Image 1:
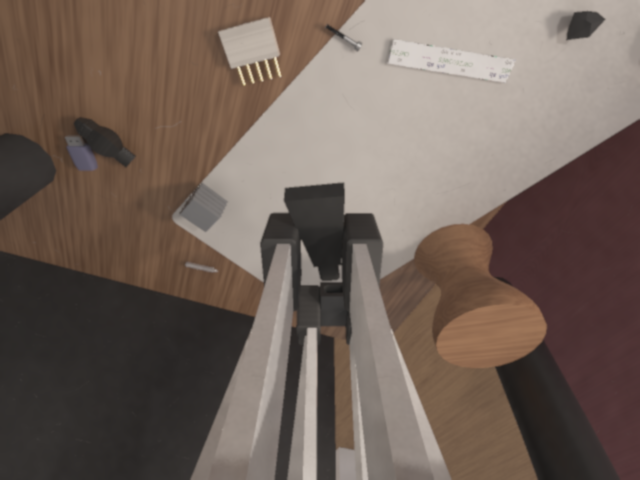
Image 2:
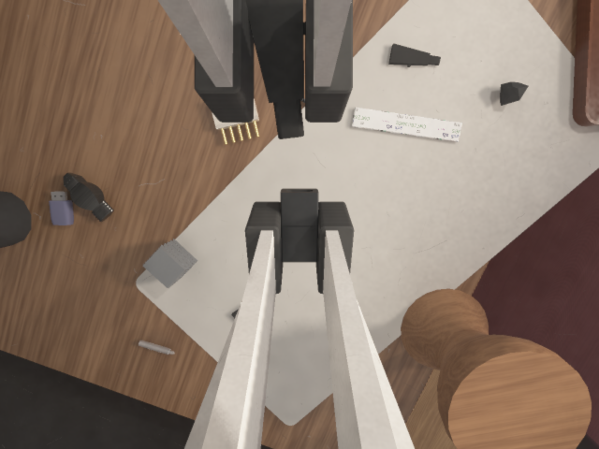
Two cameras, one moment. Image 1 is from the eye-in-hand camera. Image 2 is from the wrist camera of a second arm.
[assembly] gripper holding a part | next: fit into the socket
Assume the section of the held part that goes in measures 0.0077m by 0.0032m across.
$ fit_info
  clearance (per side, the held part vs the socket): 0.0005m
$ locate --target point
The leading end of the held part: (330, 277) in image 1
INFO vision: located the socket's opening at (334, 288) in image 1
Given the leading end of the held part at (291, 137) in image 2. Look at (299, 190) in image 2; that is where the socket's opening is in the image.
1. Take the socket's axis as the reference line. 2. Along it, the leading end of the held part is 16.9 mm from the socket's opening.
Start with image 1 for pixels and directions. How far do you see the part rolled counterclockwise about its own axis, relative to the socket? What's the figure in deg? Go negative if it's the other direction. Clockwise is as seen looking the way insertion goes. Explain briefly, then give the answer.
Across its leading end, its midline runs from (320, 278) to (340, 276)
Matched to the socket, that would run from (320, 278) to (340, 276)
So it's rolled about 0°
So: 0
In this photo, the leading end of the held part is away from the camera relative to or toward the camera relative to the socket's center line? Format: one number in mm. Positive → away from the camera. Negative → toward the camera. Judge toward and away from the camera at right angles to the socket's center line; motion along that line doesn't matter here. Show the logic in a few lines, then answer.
Image 1: leading end at (330, 277), socket at (334, 288)
Image 2: leading end at (291, 137), socket at (299, 190)
Let g be the gap along the axis, d the offset away from image 1's camera, and s the offset to the right in image 1
s ≈ -1.9 mm
In image 1 it looks 4.3 mm out along the axis: 0.61 g + 0.79 d + 0.01 s = 4.3
In image 2 it looks 15.5 mm out along the axis: 0.99 g + 0.16 d - 0.01 s = 15.5
Solving: g = 16.9 mm, d = -7.5 mm
So: -7.5
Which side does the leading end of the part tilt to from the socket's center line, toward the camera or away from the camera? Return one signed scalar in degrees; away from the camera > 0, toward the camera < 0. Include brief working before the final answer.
Leading end at (330, 277)
30 mm back along its center line: (320, 227)
If it were straight, that would be at (331, 217)
The difference has a component of 9.2 px toward the camera
At about 2.1 px/mm, that's 9.2 / 2.1 = 4.4 mm
Its back end leans asin(4.4 / 30) = 8° that way, so its leading end points away from the camera
So: 8
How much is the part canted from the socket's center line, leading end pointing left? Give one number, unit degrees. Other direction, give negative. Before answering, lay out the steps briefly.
Leading end at (330, 277)
30 mm back along its center line: (320, 227)
If it were straight, that would be at (331, 217)
The difference has a component of 10.5 px left
At about 3.18 px/mm, that's 10.5 / 3.18 = 3.3 mm
Its back end leans asin(3.3 / 30) = 6° that way, so its leading end points right
So: -6
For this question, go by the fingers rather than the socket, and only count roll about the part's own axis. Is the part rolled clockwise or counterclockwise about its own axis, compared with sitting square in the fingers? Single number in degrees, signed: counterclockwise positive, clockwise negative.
0
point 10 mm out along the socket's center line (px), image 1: (335, 273)
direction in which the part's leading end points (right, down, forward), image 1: [0.12, 0.61, 0.79]
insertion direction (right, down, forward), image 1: [0.00, 0.72, 0.70]
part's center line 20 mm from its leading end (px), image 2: (281, 61)
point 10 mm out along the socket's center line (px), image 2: (299, 159)
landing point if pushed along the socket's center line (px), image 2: (291, 194)
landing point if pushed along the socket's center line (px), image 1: (329, 303)
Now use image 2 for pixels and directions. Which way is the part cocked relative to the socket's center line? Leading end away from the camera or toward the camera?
away
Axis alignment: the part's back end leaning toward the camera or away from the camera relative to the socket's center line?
toward
